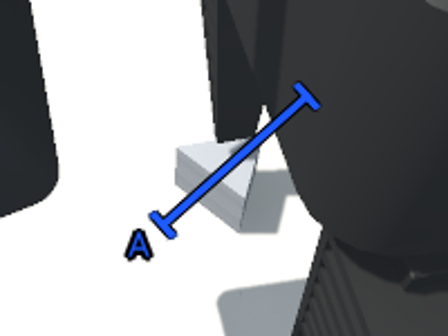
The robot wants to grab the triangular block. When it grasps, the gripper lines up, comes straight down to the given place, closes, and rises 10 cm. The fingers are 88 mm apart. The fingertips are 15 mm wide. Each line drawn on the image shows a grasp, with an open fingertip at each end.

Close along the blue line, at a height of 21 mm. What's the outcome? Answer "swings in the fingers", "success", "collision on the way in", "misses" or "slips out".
success
